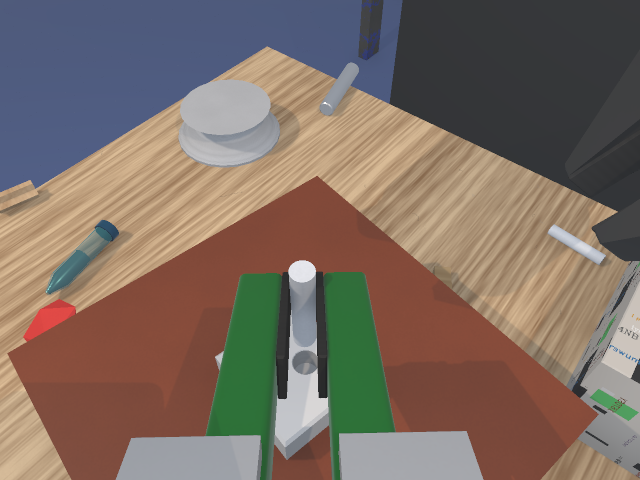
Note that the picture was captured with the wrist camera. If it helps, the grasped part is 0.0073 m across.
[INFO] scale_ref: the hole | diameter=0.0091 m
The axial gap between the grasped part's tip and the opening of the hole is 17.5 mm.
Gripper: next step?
It's lined up and straight, so push it straight in.
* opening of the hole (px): [305, 361]
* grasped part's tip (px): [304, 336]
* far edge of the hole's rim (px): [305, 350]
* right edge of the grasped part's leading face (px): [316, 336]
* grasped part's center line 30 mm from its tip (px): [302, 283]
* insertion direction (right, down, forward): [-0.01, 0.63, 0.77]
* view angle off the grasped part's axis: 29°
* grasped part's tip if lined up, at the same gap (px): [304, 336]
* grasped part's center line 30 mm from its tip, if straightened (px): [302, 283]
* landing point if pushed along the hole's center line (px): [305, 362]
